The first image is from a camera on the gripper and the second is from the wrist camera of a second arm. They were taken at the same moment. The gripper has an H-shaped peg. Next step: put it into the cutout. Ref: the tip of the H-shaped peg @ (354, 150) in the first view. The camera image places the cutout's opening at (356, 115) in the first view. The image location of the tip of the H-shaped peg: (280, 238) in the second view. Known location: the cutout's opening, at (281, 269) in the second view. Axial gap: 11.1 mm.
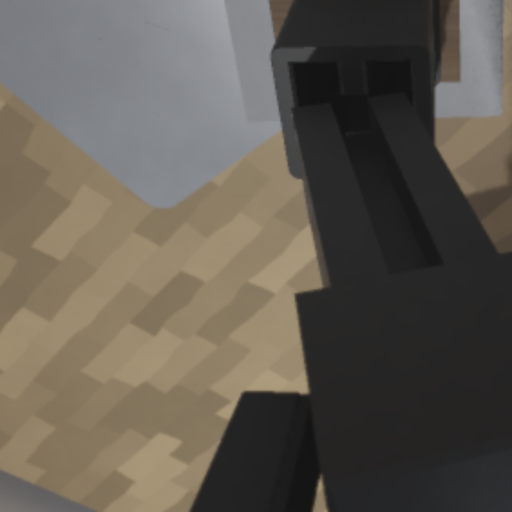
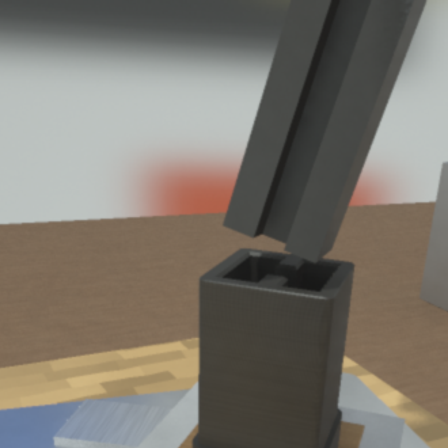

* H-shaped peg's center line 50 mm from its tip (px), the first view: (391, 250)
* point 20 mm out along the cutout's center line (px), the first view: (349, 154)
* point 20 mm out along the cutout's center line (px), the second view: (285, 206)
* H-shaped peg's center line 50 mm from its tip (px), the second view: (340, 65)
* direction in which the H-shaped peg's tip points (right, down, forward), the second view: [-0.32, 0.87, 0.38]
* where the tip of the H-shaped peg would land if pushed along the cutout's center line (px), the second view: (278, 273)
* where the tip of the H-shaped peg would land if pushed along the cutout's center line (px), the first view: (358, 129)
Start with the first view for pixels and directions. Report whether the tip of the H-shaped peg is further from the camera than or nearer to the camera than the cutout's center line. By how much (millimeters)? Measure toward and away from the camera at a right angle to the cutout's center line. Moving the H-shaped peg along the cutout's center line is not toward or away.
further, 4 mm
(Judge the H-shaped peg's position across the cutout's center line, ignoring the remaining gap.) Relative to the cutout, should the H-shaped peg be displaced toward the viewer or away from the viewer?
Toward the viewer
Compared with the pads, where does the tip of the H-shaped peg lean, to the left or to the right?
left
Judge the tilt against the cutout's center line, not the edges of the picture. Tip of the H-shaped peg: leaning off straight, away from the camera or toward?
Away
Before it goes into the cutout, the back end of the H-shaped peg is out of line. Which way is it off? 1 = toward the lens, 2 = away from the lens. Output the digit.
1
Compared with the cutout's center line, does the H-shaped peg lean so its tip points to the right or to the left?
left
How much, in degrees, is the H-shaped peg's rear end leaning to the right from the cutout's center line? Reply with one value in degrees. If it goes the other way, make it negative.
12
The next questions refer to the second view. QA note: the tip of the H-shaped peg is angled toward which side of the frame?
Left
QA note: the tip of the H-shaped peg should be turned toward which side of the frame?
Right
